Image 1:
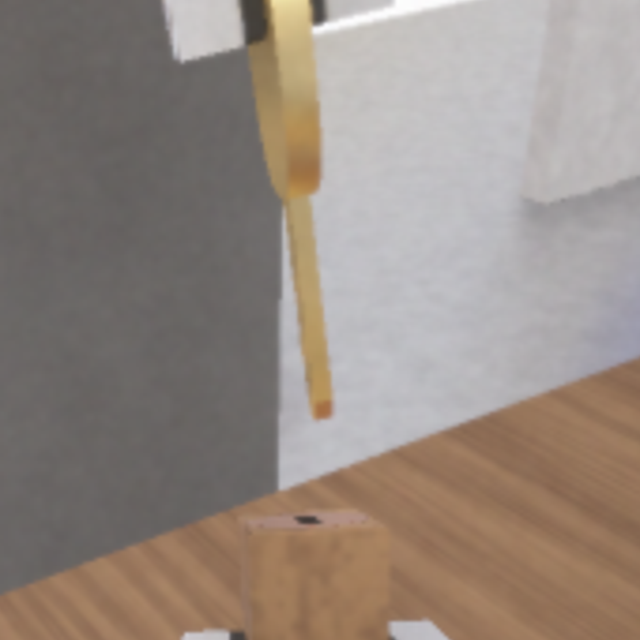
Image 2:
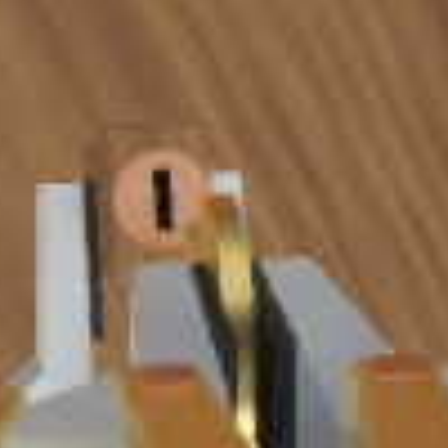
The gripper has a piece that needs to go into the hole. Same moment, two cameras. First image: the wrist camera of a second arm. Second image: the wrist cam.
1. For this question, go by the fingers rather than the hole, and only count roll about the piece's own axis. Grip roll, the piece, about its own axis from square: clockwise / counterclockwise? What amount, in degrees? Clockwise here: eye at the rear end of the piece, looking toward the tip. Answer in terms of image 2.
0°
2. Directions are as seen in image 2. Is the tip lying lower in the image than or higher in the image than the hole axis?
lower
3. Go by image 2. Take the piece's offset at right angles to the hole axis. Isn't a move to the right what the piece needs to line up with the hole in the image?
No
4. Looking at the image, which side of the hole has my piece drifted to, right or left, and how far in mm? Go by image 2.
Right, 1.5 mm
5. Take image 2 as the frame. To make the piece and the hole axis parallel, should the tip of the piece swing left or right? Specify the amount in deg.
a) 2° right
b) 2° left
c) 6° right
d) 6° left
d
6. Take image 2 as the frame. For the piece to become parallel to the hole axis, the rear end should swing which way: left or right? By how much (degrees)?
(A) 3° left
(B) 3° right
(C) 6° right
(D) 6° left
C
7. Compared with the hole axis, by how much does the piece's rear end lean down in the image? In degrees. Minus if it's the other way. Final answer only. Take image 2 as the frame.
+18
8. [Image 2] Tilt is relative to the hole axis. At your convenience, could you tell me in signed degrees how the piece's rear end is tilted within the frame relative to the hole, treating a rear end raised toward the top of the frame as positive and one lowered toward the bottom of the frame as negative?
-18°
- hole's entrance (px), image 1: (307, 520)
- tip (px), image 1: (321, 416)
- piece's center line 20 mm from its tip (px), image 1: (298, 227)
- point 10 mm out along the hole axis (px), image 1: (305, 434)
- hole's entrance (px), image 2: (163, 199)
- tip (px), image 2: (191, 232)
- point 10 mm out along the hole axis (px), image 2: (177, 194)
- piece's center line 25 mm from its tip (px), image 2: (211, 289)
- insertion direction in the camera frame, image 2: [-0.06, -0.02, 1.00]
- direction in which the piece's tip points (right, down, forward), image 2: [0.05, -0.33, 0.94]
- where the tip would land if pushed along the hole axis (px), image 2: (173, 236)
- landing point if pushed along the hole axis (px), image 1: (323, 524)
